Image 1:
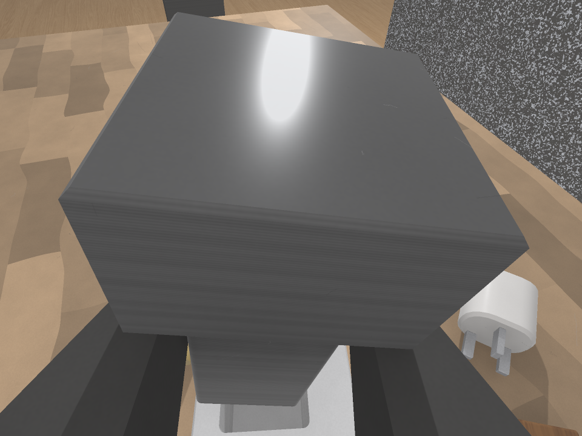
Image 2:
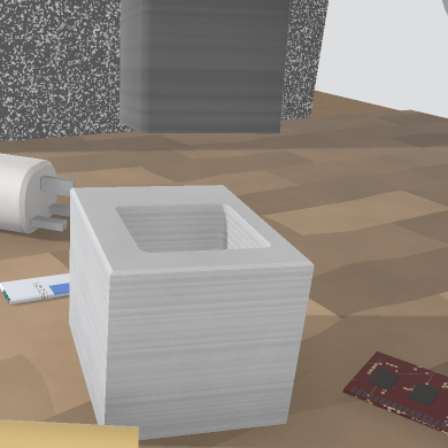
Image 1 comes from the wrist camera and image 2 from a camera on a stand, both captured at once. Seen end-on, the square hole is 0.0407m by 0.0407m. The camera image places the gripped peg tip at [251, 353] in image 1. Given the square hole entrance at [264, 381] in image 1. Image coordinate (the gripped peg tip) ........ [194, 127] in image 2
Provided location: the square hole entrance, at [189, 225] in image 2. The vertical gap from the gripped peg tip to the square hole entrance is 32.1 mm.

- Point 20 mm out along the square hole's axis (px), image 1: [262, 368]
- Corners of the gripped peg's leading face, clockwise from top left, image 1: [211, 307], [296, 313], [298, 406], [195, 403]
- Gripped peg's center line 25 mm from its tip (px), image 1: [256, 328]
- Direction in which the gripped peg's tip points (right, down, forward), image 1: [-0.16, 0.66, 0.74]
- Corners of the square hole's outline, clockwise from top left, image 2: [113, 206], [227, 203], [274, 247], [141, 253]
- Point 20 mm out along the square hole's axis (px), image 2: [194, 164]
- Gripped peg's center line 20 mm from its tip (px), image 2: [197, 55]
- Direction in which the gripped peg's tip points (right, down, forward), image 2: [-0.02, 0.96, 0.29]
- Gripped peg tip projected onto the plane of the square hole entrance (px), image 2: [185, 230]
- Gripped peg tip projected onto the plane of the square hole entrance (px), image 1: [255, 376]
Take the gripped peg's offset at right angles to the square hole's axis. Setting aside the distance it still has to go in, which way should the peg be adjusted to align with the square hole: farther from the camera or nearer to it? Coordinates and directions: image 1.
Nearer
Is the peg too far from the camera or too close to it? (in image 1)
Too far from the camera, by 3.1 mm.
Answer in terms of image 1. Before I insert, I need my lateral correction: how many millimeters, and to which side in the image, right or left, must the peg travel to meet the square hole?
3.9 mm, right
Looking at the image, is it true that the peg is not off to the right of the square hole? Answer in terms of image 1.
Yes
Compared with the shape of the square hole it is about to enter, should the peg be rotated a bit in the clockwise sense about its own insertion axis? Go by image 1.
No
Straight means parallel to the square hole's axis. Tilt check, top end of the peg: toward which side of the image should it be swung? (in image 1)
Left
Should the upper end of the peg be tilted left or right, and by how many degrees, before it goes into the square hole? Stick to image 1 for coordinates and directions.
Left, 8 degrees
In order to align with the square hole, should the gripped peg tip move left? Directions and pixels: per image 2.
No
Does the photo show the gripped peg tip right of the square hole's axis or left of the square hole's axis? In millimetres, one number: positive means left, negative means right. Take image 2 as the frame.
0.9
